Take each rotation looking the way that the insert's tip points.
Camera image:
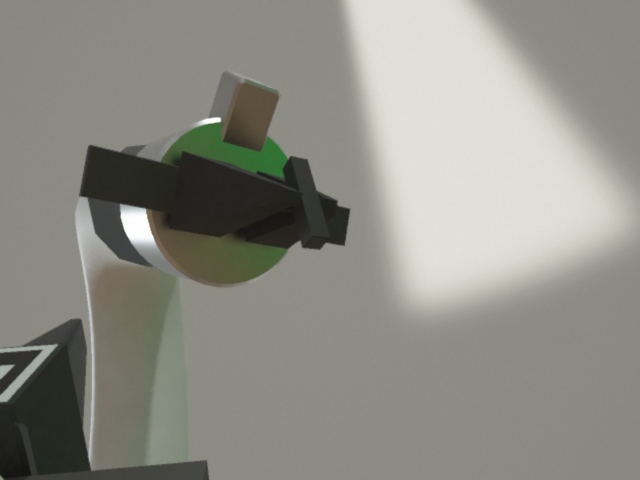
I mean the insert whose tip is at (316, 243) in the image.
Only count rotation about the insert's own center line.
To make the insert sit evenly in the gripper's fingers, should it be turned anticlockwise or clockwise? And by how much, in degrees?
6 deg anticlockwise
